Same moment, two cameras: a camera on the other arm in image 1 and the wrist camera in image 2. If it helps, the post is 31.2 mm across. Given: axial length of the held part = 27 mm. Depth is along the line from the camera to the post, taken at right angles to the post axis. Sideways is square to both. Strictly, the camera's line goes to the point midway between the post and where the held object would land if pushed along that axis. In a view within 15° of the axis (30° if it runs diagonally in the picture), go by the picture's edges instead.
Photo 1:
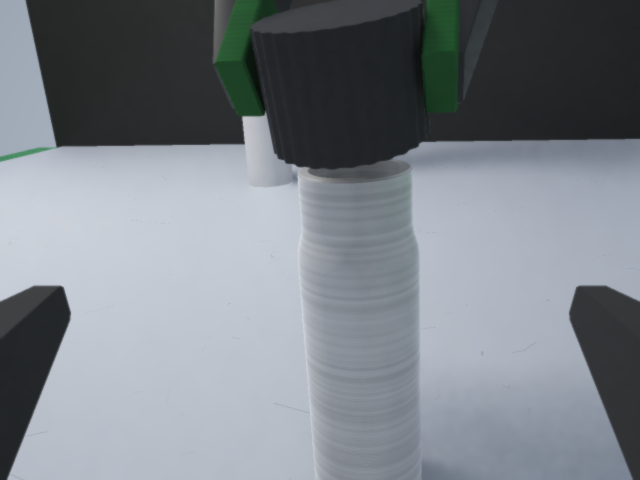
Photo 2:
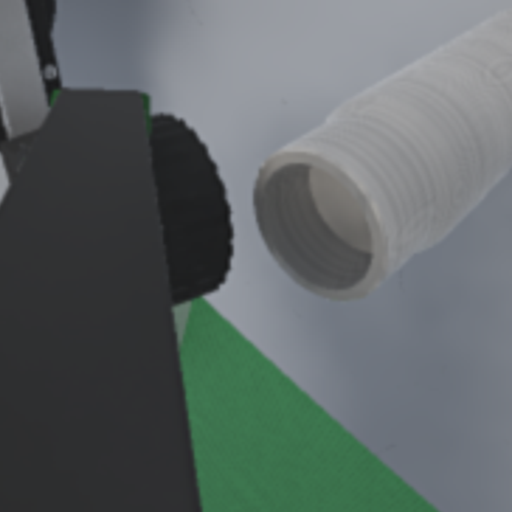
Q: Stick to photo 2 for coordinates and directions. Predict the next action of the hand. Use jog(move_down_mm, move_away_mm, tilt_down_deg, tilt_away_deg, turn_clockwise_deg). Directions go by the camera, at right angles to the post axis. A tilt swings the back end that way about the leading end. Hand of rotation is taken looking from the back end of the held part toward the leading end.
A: jog(16.8, -15.5, 11, -5, 0)
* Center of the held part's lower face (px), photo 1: [350, 137]
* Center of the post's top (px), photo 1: [354, 168]
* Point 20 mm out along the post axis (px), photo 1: [351, 92]
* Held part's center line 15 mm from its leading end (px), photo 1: [342, 71]
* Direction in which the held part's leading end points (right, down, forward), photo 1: [0.15, 0.86, 0.49]
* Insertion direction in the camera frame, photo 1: [0.06, 0.95, 0.32]
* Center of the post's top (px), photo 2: [314, 228]
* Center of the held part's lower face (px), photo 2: [180, 204]
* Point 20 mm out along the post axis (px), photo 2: [237, 281]
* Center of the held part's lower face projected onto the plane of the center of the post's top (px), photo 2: [224, 180]
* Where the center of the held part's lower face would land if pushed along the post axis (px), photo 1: [353, 187]

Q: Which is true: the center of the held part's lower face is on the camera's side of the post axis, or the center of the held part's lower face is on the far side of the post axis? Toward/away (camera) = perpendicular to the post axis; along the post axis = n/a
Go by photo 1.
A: Camera's side

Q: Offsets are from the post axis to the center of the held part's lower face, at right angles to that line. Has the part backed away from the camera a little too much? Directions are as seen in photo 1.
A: No
